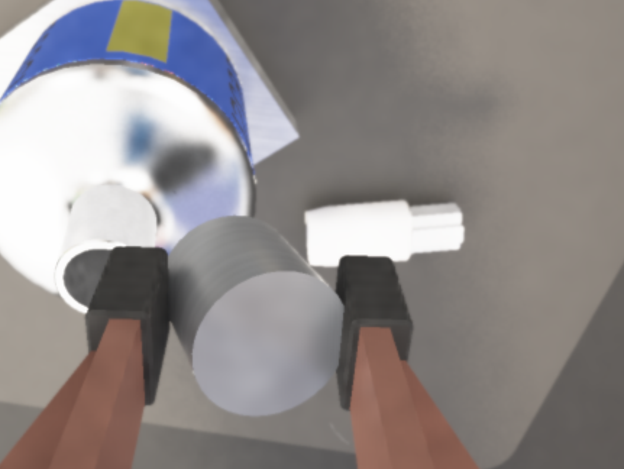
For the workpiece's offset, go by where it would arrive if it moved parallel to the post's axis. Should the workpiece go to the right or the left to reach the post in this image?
The left
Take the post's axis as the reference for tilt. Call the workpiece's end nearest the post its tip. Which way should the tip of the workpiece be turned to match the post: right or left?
Right
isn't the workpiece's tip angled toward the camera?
no
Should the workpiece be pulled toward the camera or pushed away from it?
pushed
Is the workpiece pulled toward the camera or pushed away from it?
pulled
